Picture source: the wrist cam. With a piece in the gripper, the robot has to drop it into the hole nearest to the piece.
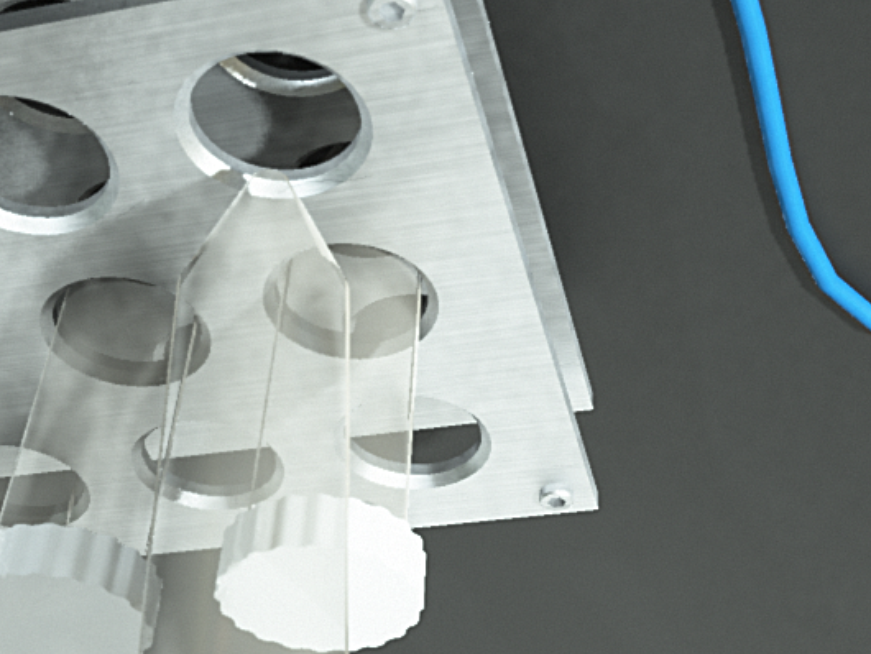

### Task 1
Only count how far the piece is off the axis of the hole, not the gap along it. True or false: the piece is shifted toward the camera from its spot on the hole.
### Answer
False

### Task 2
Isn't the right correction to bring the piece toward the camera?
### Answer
Yes

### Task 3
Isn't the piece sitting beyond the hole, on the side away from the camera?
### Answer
Yes

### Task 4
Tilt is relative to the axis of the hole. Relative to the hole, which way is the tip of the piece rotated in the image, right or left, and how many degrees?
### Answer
Left, 5 degrees

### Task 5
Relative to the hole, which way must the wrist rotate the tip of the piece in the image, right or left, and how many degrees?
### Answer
Right, 5 degrees

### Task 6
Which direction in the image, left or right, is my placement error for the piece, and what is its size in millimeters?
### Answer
Right, 1 mm
